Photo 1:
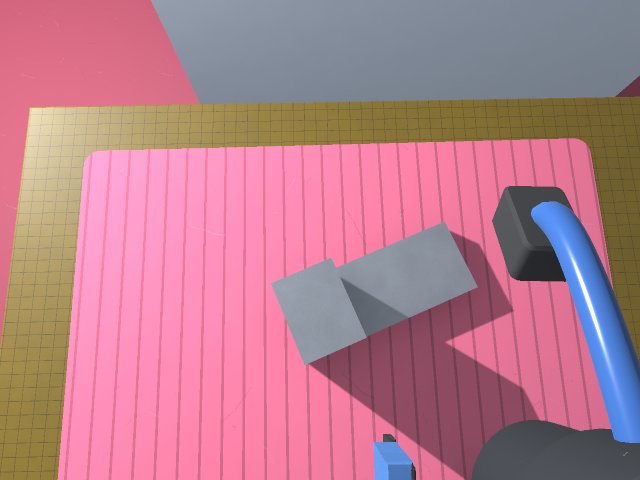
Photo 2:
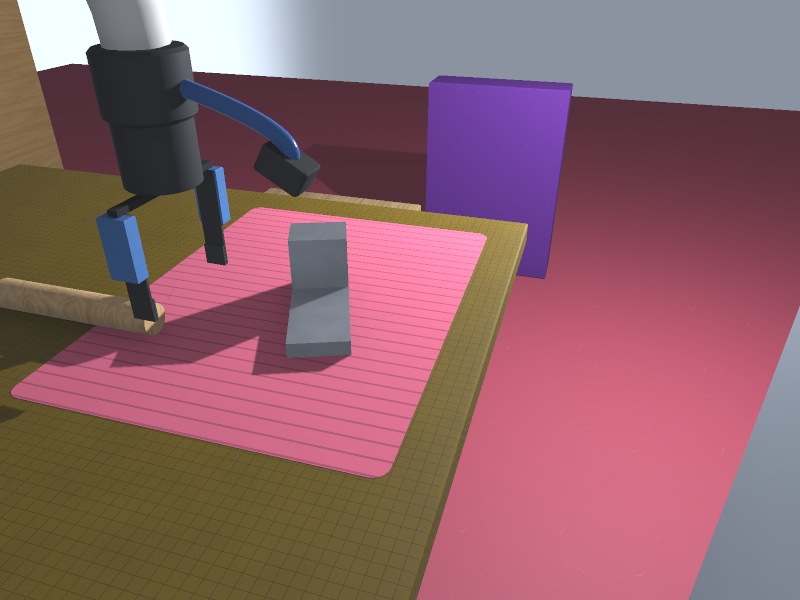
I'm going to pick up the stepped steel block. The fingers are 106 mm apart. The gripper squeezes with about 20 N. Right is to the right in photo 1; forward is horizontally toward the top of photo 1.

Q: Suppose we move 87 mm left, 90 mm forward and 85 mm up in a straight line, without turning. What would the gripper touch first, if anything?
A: Nothing
